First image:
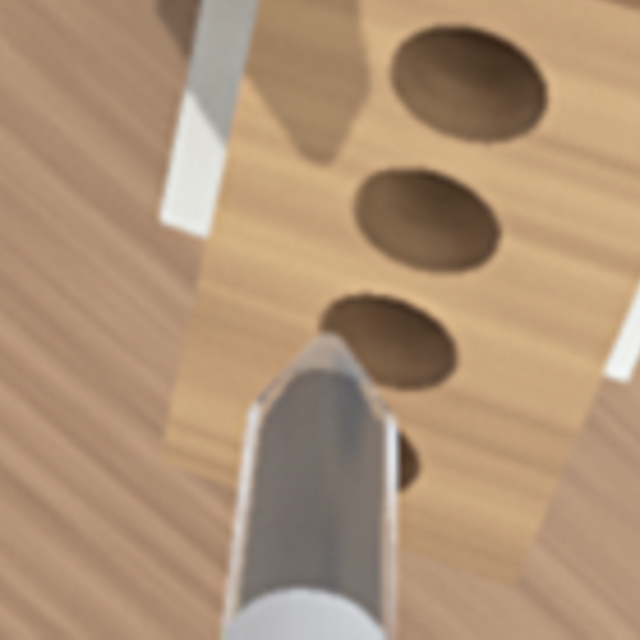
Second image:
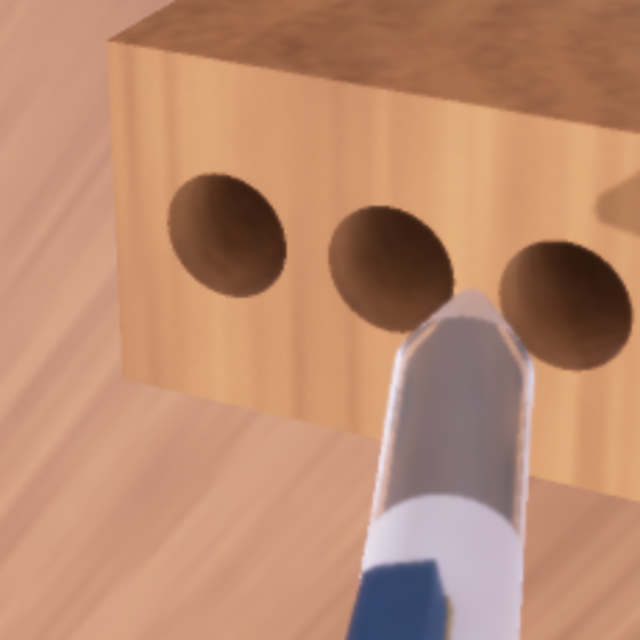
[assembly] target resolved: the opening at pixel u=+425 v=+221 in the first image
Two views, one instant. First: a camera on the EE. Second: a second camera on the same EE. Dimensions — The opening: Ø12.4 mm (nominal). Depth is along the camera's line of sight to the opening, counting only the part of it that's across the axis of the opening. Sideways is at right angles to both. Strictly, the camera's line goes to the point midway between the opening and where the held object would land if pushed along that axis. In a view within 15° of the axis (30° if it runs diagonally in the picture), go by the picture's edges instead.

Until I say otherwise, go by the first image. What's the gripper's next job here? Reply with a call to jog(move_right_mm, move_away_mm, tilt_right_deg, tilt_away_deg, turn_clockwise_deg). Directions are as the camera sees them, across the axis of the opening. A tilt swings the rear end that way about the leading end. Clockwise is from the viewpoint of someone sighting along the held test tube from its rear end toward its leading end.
jog(4.9, -4.0, -8, 19, 0)
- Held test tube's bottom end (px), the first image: (327, 348)
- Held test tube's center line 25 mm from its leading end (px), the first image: (310, 593)
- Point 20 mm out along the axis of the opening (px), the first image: (370, 439)
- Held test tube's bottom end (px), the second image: (471, 301)
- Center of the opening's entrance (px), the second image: (565, 306)
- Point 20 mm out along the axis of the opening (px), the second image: (475, 413)
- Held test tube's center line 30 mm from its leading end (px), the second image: (445, 549)
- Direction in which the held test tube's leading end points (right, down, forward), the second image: [0.05, -0.49, 0.87]
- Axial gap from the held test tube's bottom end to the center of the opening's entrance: 11 mm
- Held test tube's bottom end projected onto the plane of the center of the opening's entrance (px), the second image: (522, 247)
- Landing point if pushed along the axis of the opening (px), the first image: (360, 234)
